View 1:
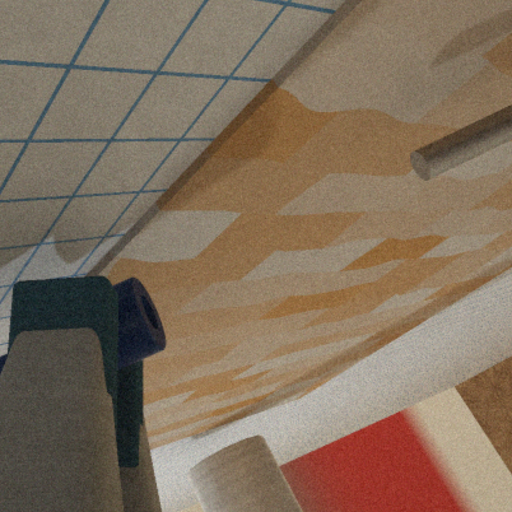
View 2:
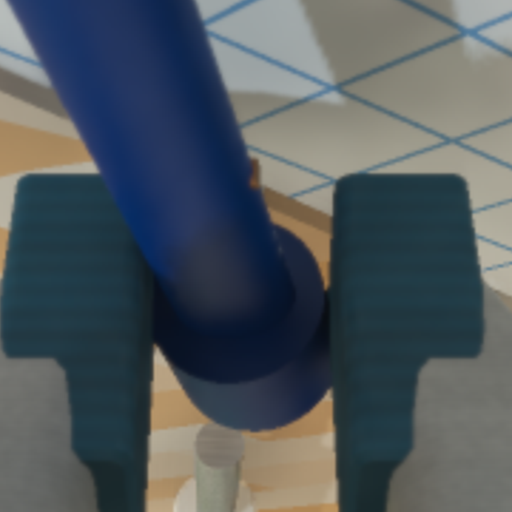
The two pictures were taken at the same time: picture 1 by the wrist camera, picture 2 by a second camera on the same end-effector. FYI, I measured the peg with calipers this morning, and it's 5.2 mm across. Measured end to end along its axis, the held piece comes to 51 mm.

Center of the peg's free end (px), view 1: (420, 166)
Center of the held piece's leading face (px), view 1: (149, 312)
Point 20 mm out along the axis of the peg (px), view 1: (311, 218)
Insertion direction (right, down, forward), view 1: [0.90, -0.43, 0.06]
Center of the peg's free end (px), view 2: (219, 444)
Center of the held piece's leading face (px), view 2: (258, 353)
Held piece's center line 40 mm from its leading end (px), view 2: (132, 67)
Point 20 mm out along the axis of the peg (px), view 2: (222, 401)
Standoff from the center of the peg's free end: 50.2 mm
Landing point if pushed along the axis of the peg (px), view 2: (240, 476)
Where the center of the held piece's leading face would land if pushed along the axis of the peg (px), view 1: (435, 175)
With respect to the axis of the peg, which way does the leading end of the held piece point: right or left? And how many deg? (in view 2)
Right, 11°
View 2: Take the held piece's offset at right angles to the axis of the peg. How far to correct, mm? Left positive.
2.2 mm
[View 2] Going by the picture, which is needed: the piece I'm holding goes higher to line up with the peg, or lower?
higher
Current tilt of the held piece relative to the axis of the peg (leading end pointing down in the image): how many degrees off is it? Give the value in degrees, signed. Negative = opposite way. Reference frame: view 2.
6
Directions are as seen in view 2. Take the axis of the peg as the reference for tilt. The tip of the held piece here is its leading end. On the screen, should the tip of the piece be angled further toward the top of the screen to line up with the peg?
Yes
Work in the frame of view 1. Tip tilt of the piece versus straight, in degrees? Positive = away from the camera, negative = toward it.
-13°
